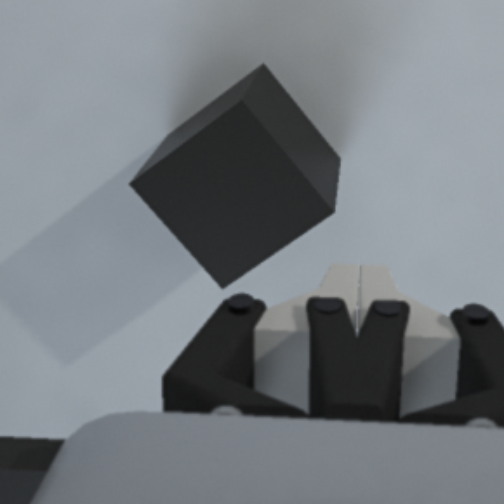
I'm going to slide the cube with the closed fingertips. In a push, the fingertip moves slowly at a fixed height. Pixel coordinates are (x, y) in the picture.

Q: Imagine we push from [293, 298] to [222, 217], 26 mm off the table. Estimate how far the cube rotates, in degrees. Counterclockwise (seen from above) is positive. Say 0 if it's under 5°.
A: -33
